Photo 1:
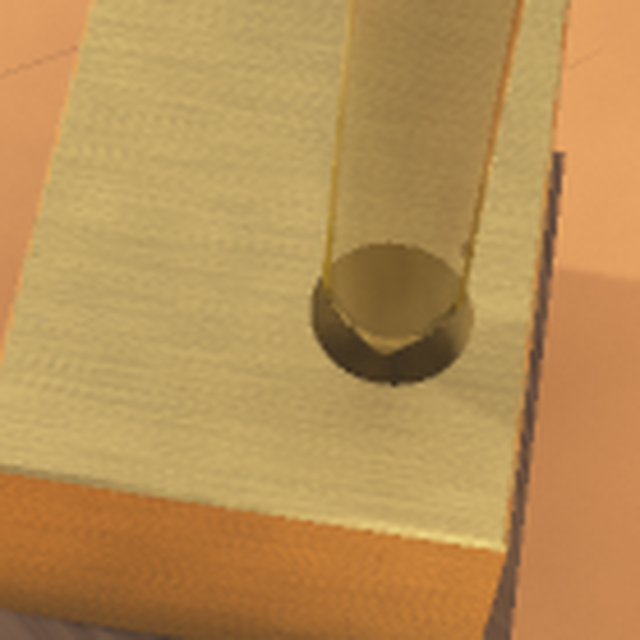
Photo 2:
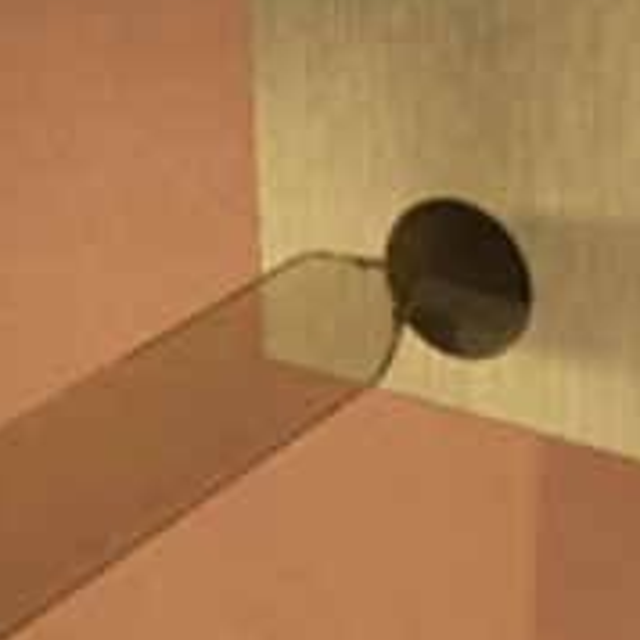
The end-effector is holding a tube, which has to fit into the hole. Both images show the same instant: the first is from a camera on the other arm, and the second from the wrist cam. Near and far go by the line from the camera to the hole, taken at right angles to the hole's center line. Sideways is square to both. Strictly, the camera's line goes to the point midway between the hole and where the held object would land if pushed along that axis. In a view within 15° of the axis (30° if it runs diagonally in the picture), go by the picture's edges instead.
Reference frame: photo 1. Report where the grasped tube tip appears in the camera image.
(385, 338)
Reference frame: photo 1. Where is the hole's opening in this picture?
(391, 312)
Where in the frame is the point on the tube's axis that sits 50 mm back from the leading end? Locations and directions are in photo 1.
(425, 73)
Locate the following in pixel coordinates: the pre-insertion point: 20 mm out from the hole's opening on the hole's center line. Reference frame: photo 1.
(406, 218)
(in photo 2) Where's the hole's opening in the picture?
(456, 280)
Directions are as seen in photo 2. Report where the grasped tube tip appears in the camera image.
(404, 277)
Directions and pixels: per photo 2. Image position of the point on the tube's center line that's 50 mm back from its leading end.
(100, 468)
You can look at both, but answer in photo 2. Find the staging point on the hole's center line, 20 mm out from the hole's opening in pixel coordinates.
(352, 347)
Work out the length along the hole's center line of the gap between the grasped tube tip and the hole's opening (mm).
2.7 mm
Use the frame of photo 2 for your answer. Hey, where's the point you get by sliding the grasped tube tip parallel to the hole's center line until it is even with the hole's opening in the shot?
(417, 269)
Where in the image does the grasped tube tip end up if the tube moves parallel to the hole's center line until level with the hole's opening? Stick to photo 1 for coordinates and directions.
(383, 350)
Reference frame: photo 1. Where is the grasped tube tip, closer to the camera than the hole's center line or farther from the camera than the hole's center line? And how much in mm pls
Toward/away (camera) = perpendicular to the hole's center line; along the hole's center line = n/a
Closer, 4.9 mm
